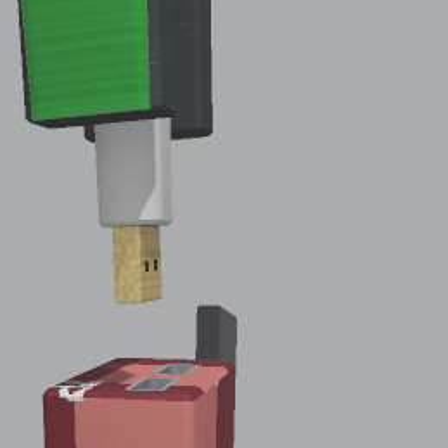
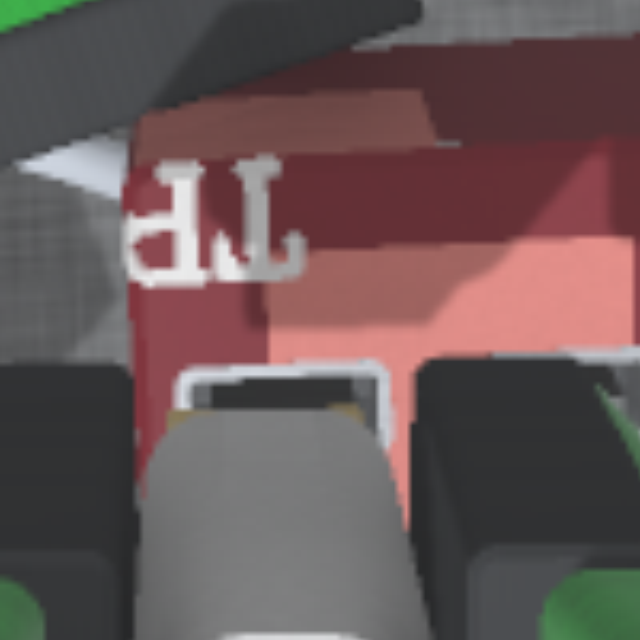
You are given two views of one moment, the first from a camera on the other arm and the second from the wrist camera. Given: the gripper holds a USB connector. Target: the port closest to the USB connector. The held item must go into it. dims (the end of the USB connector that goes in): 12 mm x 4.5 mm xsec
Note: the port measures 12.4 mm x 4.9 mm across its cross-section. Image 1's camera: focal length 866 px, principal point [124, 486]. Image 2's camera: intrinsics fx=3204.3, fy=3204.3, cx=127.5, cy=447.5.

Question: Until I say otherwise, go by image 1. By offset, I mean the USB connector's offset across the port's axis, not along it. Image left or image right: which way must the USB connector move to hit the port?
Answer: Image right
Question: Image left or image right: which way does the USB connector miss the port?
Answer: Image left
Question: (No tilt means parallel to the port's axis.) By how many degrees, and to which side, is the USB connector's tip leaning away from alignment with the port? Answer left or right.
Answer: 2 degrees, right
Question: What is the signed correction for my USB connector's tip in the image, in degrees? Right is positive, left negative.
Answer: -2°
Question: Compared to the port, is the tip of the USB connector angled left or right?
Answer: Right.
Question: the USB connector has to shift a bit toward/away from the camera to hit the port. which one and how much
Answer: away, 0.8 mm
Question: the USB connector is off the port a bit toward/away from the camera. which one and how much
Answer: toward, 0.8 mm
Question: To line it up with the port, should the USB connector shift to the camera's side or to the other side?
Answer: the other side
